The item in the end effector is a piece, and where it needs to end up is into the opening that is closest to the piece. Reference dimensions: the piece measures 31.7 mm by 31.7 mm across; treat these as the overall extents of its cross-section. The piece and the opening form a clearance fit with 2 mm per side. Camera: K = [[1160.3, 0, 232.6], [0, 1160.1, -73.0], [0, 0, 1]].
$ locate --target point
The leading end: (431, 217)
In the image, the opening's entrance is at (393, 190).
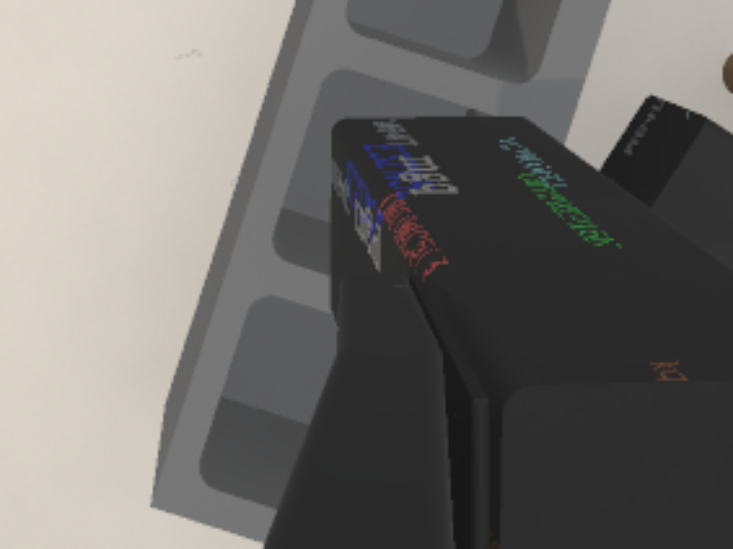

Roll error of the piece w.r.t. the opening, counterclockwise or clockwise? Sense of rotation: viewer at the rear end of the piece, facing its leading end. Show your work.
Across its leading end, its midline runs from (330, 219) to (531, 215)
Matched to the opening, that would run from (335, 188) to (526, 246)
So it's rolled about 18° counterclockwise
So: Counterclockwise
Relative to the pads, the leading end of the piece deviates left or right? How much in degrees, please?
Left, 4 deg
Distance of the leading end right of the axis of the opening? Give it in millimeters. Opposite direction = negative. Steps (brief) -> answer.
Leading end at (431, 217), opening at (393, 190)
Gap along the axis ≈ 23.5 mm
Pushed straight in, it lands at (408, 183)
Its miss has a component of 15.0 px right
Scale that way ≈ 5.68 px/mm
Offset = 15.0 / 5.68 = 2.6 mm
So: 2.6
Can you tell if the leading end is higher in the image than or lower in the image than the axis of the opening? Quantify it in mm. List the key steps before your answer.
Leading end at (431, 217), opening at (393, 190)
Gap along the axis ≈ 23.5 mm
Pushed straight in, it lands at (408, 183)
Its miss has a component of 6.0 px up in the image
Scale that way ≈ 5.68 px/mm
Offset = 6.0 / 5.68 = 1.1 mm
So: Higher, 1.1 mm
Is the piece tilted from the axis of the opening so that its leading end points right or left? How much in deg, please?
Left, 4 deg
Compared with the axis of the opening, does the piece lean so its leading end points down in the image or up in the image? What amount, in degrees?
Up, 4 deg
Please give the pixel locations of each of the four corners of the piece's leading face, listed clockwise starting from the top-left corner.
(331, 118), (533, 115), (529, 314), (329, 318)
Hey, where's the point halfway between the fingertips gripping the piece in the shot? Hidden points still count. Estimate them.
(584, 390)
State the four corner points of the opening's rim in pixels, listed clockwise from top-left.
(328, 62), (521, 124), (459, 317), (265, 255)
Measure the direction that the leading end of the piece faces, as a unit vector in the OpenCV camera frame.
[-0.06, -0.07, 1.00]
